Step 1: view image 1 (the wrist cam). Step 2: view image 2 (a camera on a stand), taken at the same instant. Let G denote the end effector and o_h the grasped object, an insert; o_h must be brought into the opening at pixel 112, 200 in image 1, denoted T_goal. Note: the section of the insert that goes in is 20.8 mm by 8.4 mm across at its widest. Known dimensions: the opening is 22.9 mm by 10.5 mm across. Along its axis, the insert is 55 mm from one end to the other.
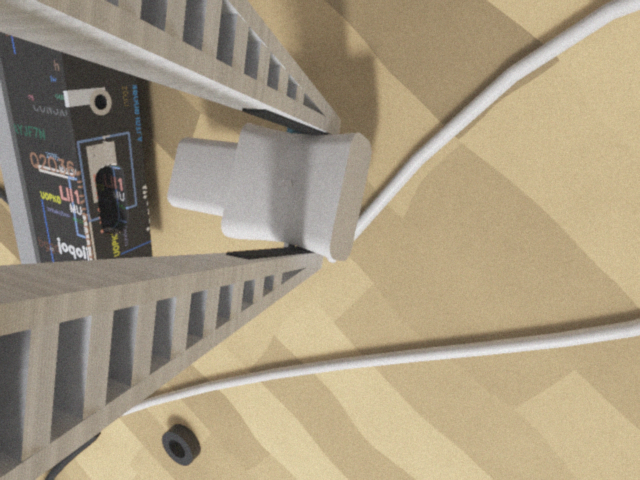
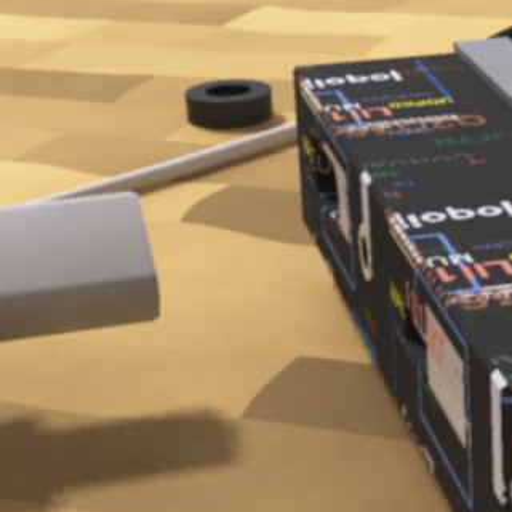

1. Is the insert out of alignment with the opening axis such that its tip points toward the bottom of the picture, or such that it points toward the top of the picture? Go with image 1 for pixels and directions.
down

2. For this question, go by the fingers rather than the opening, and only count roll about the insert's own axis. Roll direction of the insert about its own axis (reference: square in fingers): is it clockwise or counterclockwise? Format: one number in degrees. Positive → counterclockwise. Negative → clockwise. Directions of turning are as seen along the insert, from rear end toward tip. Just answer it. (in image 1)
-8

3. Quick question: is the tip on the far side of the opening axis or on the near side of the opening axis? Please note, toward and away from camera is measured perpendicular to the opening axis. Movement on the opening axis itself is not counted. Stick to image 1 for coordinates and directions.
near side

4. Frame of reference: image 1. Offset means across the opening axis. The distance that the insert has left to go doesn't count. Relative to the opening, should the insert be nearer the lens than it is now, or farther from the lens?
Farther

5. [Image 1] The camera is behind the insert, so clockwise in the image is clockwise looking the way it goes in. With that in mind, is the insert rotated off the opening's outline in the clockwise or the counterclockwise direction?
It's rotated off in the clockwise direction.

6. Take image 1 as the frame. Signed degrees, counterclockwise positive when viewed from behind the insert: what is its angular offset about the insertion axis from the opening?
-26

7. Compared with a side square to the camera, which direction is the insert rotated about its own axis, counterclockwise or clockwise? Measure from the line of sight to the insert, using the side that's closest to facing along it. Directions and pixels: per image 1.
clockwise

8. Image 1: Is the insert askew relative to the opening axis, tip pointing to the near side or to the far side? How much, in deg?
far side, 1°
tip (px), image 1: [182, 172]
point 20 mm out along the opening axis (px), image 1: [158, 212]
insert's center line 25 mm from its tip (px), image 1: [251, 183]
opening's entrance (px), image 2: [325, 183]
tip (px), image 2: [148, 254]
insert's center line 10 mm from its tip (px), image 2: [75, 263]
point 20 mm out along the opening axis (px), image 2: [190, 197]
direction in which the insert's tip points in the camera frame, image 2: [0.95, -0.13, 0.28]
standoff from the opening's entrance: 27.6 mm
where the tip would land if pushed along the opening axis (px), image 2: [342, 233]
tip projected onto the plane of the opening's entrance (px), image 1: [116, 157]
